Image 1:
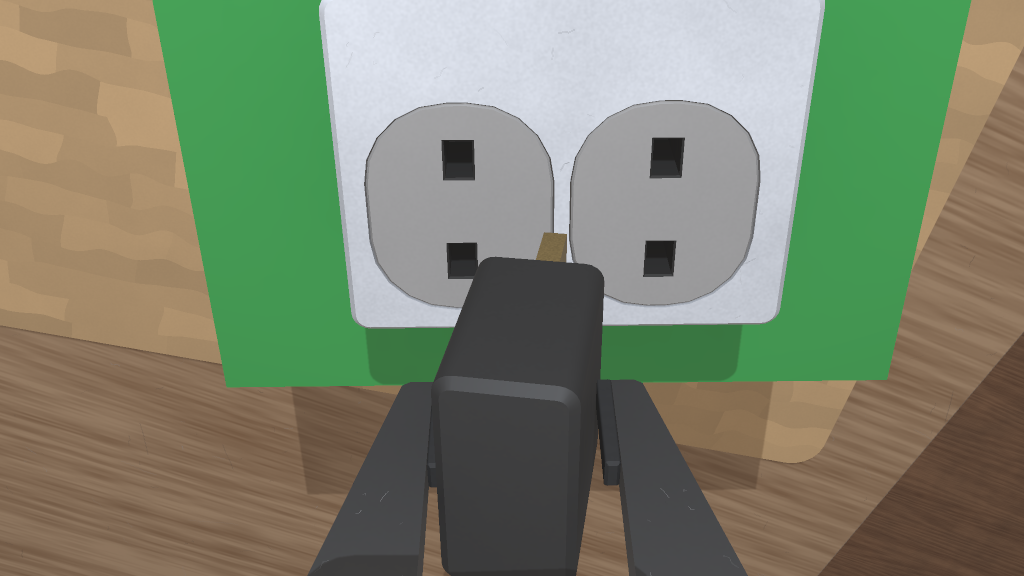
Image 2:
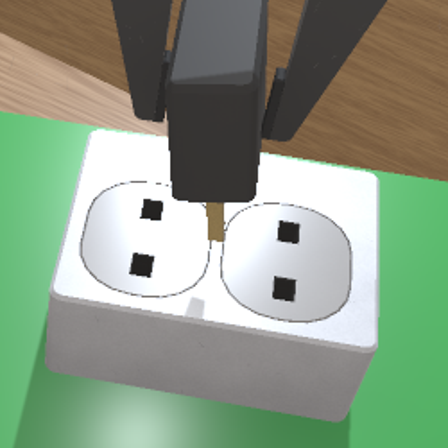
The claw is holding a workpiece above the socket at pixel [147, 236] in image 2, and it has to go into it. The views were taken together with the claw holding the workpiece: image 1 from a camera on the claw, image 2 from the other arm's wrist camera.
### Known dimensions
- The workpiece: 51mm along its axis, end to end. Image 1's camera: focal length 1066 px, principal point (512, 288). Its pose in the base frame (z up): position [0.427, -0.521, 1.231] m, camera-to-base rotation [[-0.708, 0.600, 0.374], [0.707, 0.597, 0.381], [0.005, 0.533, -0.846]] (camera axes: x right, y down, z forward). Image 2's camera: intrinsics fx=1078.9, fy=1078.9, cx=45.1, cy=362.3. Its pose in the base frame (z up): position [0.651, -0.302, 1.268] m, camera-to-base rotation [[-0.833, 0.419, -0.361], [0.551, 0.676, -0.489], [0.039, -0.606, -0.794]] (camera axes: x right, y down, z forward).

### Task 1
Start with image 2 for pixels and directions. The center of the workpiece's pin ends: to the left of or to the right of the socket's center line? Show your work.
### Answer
Tip at (220, 204), socket at (147, 236)
Gap along the axis ≈ 22.4 mm
Pushed straight in, it lands at (206, 262)
Its miss has a component of 63.3 px right
Scale that way ≈ 3.6 px/mm
Offset = 63.3 / 3.6 = 17.6 mm
=> Right

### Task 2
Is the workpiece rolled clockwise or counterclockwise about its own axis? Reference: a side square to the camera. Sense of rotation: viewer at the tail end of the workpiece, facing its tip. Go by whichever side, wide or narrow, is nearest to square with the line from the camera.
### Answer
Clockwise

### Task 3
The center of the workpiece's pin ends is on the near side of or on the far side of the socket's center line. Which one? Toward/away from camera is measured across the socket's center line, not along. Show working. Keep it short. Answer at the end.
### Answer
Image 2: tip at (220, 204), socket at (147, 236)
Image 1: tip at (554, 301), socket at (460, 212)
Let g be the gap along the axis, d the offset away from image 2's camera, and s the offset to the right in image 2
s ≈ 17.6 mm
In image 2 it looks 11.1 mm out along the axis: 0.7 g + 0.71 d - 0.03 s = 11.1
In image 1 it looks 14.5 mm out along the axis: 0.47 g - 0.88 d - 0.07 s = 14.5
Solving: g = 22.5 mm, d = -5.8 mm
=> Near side

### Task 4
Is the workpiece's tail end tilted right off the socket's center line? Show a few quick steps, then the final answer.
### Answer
Tip at (220, 204)
50 mm back along its center line: (218, 39)
If it were straight, that would be at (257, 42)
The difference has a component of 39.5 px left
At about 4.49 px/mm, that's 39.5 / 4.49 = 8.8 mm
Its tail end leans asin(8.8 / 50) = 10° that way, so its tip points right
=> No

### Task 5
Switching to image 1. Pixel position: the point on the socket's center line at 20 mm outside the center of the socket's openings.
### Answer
(456, 265)

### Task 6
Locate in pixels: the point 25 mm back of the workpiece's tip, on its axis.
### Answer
(533, 384)

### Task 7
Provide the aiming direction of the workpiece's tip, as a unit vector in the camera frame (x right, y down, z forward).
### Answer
[0.17, -0.52, 0.83]

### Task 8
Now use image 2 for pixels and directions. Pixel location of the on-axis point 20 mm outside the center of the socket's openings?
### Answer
(155, 184)

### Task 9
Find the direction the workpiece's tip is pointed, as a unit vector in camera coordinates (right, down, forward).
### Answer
[0.13, 0.63, 0.76]

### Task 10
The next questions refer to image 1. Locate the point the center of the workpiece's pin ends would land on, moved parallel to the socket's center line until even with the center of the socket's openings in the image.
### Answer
(550, 239)

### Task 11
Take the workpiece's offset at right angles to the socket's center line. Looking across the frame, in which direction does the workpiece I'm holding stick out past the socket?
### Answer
To the right.

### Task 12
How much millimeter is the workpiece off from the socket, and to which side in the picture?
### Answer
17.5 mm to the right
